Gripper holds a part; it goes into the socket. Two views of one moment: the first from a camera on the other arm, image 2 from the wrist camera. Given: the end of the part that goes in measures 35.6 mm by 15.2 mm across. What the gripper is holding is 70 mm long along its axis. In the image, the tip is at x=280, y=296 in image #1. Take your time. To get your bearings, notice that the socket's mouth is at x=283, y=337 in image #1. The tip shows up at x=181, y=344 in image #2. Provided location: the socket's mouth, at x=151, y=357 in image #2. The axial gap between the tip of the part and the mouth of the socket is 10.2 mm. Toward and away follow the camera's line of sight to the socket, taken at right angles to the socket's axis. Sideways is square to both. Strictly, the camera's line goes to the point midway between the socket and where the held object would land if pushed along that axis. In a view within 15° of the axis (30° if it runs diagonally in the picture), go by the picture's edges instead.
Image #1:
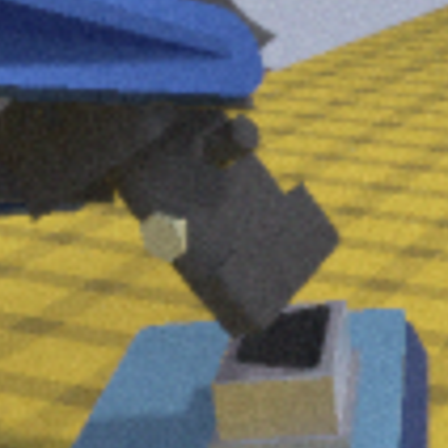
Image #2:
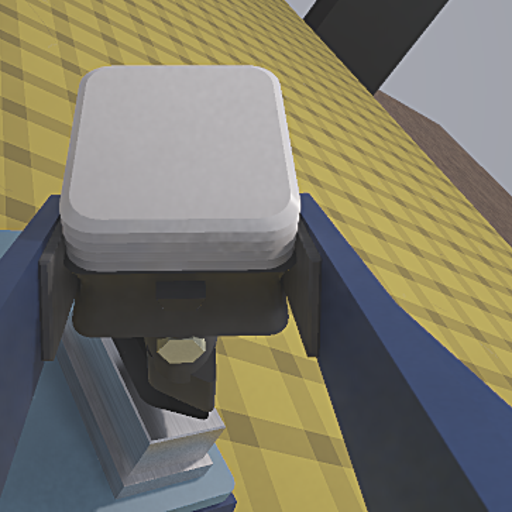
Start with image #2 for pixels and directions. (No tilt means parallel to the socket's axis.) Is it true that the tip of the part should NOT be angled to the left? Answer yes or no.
no
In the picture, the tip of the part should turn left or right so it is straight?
left
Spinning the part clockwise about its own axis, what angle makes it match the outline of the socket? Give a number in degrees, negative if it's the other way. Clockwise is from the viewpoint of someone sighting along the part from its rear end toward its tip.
-27
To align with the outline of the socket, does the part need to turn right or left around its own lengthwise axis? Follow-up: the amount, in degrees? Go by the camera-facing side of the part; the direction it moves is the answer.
27° right
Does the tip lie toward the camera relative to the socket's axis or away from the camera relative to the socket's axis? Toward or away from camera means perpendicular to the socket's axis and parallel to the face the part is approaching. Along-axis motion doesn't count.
Toward
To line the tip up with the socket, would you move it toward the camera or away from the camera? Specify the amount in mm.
2 mm away
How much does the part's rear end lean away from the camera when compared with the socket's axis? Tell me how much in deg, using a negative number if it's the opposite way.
-24
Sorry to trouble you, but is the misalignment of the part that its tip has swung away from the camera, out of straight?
Yes
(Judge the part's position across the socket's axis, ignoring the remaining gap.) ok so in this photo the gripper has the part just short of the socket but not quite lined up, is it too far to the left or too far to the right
too far to the right
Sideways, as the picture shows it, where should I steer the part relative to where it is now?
Further left
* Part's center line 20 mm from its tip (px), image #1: x=218, y=213
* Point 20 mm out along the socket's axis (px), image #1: x=271, y=242
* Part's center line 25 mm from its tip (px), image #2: x=180, y=282
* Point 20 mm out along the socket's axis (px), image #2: x=186, y=302
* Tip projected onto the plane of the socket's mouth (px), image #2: x=162, y=372
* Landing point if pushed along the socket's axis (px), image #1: x=286, y=345
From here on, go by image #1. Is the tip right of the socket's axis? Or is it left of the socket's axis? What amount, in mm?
0 mm
